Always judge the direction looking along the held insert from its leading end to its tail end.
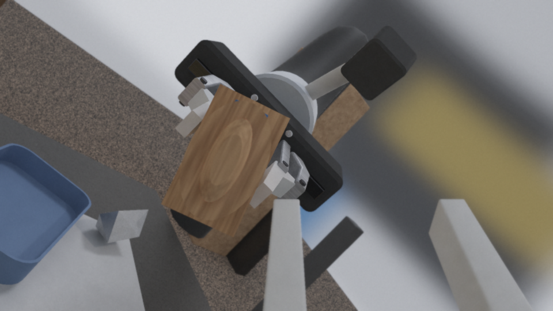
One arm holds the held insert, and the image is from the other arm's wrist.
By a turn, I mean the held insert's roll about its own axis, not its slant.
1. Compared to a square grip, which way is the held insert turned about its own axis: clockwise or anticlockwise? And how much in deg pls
20 deg anticlockwise

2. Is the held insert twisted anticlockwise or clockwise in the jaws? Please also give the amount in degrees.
20 deg anticlockwise
